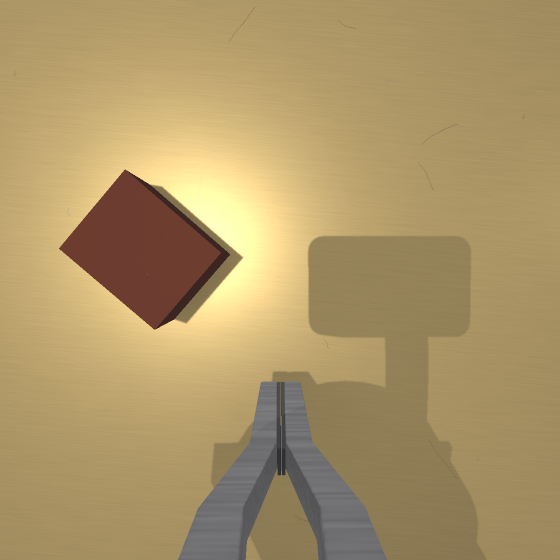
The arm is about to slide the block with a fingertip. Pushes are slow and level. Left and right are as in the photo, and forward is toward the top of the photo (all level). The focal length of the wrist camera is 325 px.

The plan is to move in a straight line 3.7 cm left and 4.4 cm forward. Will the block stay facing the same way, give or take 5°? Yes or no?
Yes
